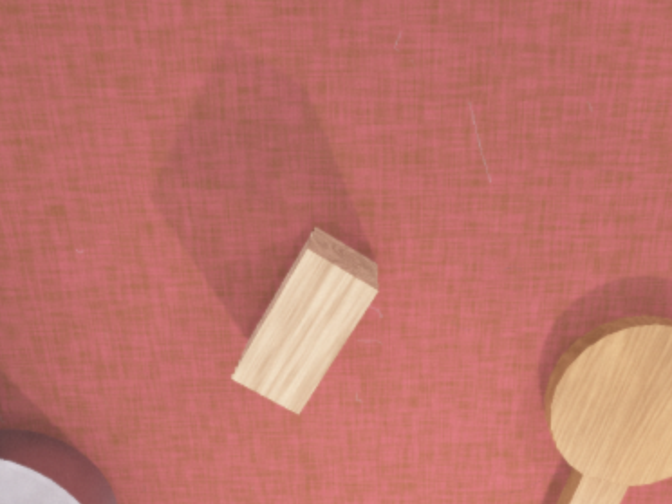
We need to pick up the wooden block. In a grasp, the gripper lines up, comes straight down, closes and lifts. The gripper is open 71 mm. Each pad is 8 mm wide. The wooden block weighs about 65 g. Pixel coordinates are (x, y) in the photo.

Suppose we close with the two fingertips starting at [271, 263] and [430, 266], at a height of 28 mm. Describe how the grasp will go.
It slips out as the fingers close.
